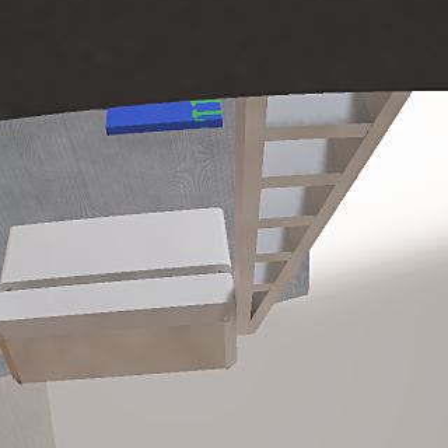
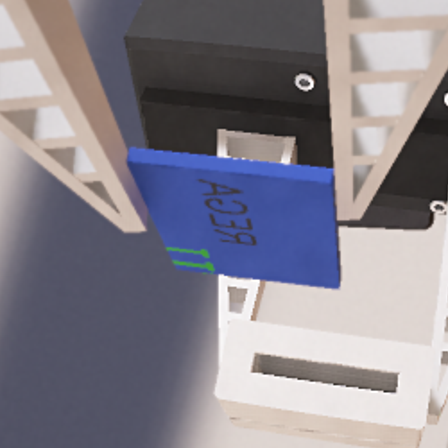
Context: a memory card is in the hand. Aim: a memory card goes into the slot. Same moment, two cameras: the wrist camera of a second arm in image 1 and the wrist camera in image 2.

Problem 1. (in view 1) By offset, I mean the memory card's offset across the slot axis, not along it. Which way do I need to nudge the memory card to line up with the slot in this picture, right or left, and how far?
Left, 9 mm
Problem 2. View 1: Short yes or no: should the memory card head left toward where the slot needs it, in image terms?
Yes
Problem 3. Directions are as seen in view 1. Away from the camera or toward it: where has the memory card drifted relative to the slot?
Toward it
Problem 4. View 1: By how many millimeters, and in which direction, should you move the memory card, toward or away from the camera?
5 mm away from the camera
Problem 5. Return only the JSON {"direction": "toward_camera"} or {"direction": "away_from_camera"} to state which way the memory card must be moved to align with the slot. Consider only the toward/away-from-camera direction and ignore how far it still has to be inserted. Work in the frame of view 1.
{"direction": "away_from_camera"}
